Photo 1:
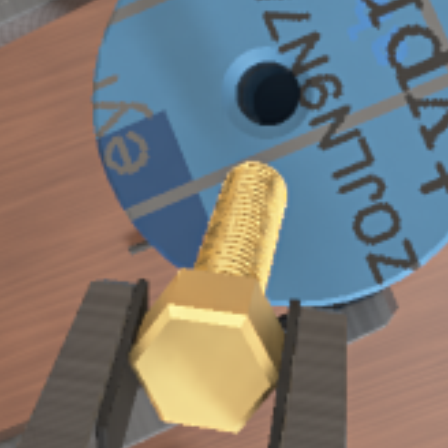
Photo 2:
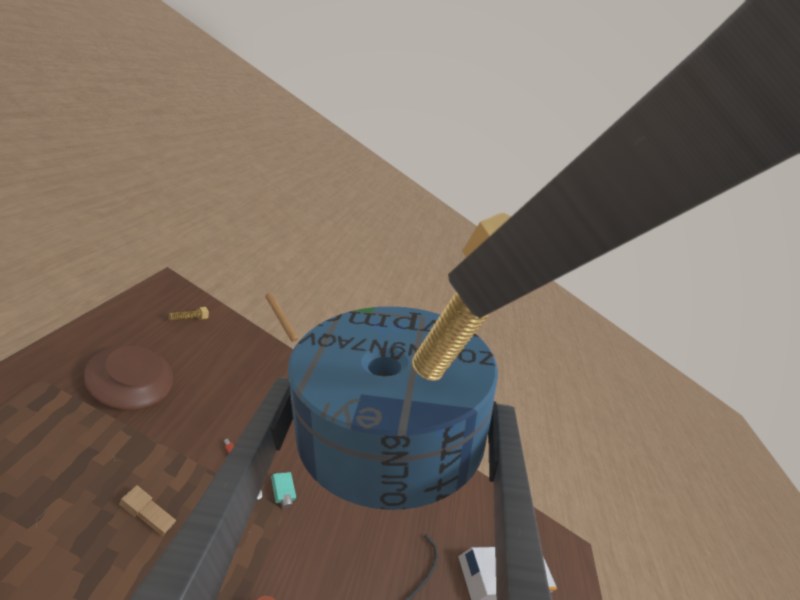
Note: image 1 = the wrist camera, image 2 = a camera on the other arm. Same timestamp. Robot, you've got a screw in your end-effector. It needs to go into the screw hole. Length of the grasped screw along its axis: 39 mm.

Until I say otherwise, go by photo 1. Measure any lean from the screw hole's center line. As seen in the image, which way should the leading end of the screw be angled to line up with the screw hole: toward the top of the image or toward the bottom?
bottom
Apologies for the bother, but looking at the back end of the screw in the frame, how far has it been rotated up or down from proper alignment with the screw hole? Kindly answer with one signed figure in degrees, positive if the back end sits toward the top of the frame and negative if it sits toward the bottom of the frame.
-24°
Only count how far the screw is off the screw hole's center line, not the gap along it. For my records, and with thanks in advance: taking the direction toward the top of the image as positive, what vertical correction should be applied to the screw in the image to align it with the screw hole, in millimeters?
+12.1 mm
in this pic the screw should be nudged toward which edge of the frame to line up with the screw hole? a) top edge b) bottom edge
a
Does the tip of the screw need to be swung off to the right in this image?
No.
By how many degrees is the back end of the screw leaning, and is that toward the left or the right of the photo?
2°, toward the left.
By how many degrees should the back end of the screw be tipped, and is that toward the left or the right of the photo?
2°, toward the right.
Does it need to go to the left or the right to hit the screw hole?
right
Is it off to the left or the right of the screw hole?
left
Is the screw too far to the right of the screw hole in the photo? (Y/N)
N
